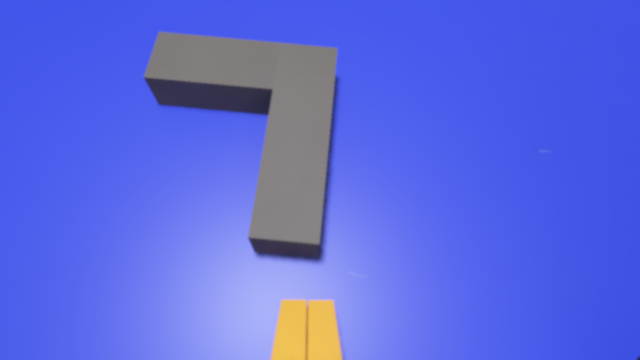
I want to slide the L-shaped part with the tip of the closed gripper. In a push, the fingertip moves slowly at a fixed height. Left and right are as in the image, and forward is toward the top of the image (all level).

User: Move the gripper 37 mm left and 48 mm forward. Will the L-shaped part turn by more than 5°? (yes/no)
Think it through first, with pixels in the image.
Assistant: The push goes from (307, 311) to (206, 173).
In the image, it goes mostly up.
The center of mass is at (266, 116). Projected to the push's height, it's at (267, 120).
The push's line passes left of the center of mass.
Pushing up, left of the center of mass, turns it clockwise.
Answer: yes

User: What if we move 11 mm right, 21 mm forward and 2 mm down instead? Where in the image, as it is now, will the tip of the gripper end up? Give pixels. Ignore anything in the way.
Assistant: (339, 249)
